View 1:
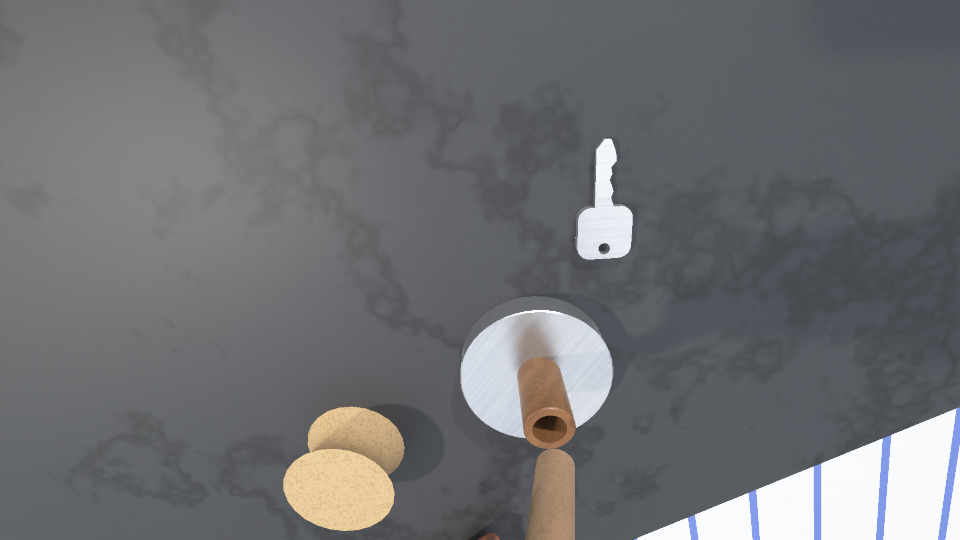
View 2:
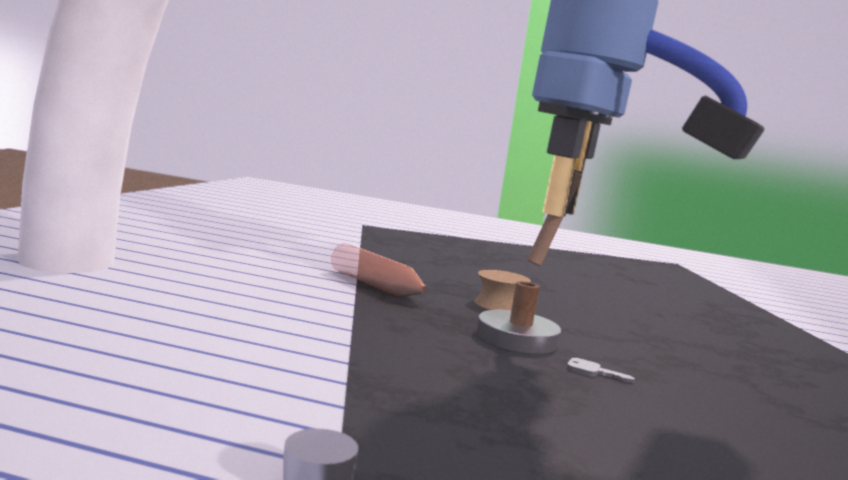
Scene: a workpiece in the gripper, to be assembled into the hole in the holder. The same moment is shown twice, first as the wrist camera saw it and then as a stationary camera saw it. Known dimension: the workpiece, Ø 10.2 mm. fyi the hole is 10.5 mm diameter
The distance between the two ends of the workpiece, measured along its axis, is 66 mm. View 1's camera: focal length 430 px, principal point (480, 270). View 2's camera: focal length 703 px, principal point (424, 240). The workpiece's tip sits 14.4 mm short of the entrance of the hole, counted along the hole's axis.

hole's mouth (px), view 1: (549, 429)
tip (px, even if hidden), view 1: (555, 463)
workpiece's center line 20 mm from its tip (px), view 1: (551, 516)
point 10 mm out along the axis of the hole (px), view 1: (554, 454)
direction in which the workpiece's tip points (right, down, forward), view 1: [0.21, -0.16, 0.96]
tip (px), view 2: (533, 263)
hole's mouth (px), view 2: (527, 284)
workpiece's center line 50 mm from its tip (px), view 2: (565, 194)
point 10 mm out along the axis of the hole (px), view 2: (530, 269)
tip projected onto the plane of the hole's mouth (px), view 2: (529, 284)
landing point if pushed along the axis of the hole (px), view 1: (548, 425)
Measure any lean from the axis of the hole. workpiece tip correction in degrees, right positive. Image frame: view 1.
-9
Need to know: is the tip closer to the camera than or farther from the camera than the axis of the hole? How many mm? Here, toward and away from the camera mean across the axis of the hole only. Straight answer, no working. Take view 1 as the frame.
closer, 1.4 mm
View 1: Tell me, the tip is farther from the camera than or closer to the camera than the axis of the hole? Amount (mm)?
closer, 1.4 mm
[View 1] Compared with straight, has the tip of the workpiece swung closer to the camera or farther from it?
farther
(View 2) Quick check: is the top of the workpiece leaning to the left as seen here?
No.
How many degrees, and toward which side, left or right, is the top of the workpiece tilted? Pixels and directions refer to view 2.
15 degrees, right
